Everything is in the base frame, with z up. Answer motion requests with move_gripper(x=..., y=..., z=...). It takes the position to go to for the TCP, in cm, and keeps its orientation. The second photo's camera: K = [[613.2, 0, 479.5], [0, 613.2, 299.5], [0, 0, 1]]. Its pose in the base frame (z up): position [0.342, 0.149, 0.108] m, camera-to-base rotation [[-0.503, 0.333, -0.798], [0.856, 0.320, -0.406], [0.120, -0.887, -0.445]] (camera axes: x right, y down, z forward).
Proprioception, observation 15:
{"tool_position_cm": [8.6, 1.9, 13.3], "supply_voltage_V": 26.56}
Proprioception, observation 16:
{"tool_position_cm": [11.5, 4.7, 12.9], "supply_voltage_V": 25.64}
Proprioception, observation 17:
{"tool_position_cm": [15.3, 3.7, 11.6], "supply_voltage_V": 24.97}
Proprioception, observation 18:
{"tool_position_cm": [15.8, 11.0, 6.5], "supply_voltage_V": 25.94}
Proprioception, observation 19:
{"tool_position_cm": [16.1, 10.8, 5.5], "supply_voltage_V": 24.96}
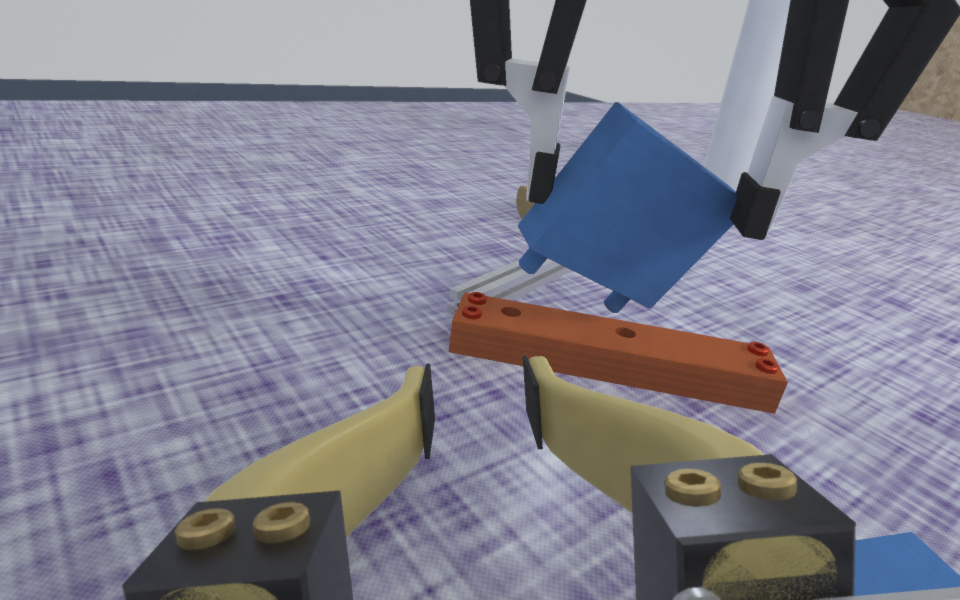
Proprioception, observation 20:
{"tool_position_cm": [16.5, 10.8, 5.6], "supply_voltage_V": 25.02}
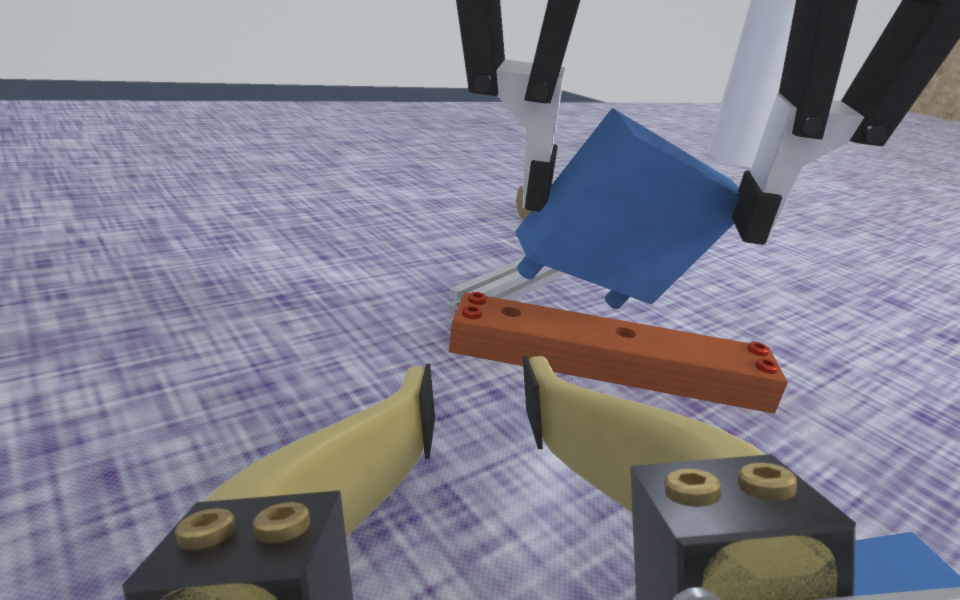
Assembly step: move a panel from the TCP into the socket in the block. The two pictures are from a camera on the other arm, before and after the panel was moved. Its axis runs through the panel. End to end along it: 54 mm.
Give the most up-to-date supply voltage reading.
25.02 V
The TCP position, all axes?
[16.5, 10.8, 5.6]
